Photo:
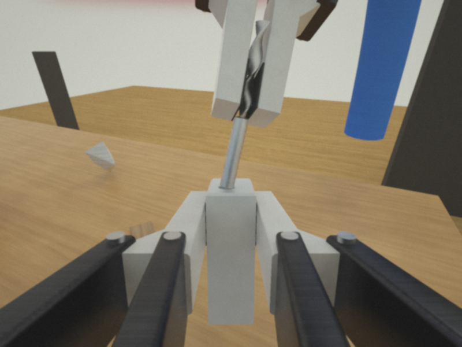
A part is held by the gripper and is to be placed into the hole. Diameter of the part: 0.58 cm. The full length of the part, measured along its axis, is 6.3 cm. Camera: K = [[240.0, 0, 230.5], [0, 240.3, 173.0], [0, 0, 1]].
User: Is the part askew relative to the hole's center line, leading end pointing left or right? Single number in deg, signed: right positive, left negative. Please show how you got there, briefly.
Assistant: Leading end at (226, 187)
50 mm back along its center line: (254, 59)
If it were straight, that would be at (225, 54)
The difference has a component of 28.9 px right
At about 2.71 px/mm, that's 28.9 / 2.71 = 10.7 mm
Its rear end leans asin(10.7 / 50) = 12° that way, so its leading end points left
Answer: -12

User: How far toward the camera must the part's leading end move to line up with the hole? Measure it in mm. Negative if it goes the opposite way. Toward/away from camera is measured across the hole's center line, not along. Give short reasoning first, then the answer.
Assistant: Leading end at (226, 187), hole at (226, 186)
Gap along the axis ≈ 0.7 mm
Pushed straight in, it lands at (226, 189)
Its miss has a component of 2.2 px toward the camera
Scale that way ≈ 0.63 px/mm
Offset = 2.2 / 0.63 = 3.5 mm
Answer: -3.5

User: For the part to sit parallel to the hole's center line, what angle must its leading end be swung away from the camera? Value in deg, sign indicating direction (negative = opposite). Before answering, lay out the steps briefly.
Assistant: If it were straight, the part would be seen about 75° from end-on
It's seen about 77° from end-on
Its rear end leans 77 - 75 = 2° away from the camera, so its leading end points toward the camera
Answer: 2

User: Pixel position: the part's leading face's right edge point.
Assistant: (232, 188)

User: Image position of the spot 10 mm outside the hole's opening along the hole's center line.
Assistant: (226, 163)
